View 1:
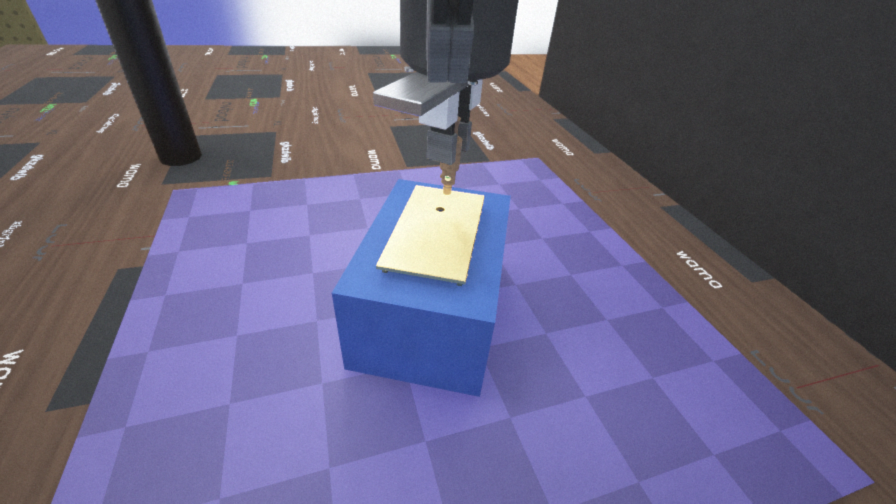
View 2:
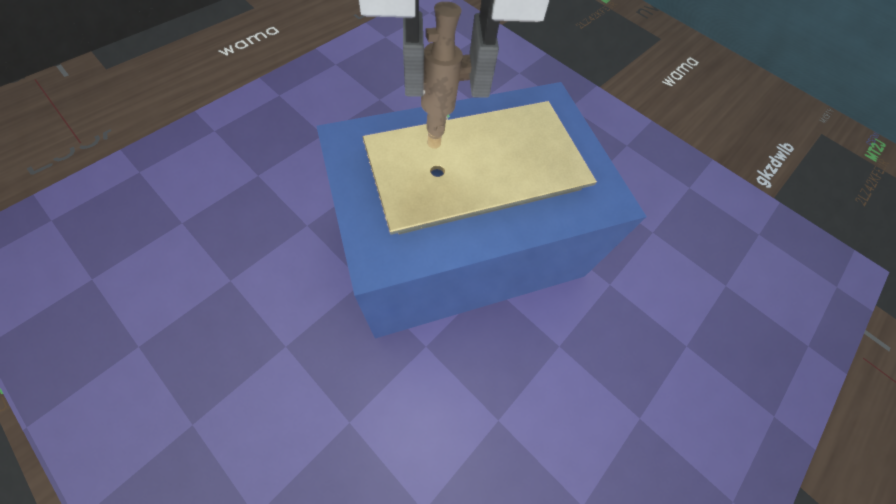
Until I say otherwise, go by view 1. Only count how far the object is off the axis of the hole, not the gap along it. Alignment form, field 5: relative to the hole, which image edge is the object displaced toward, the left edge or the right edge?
Right edge

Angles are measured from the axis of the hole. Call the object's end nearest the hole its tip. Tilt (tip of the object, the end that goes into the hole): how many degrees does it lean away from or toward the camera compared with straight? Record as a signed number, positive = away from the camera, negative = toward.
3°
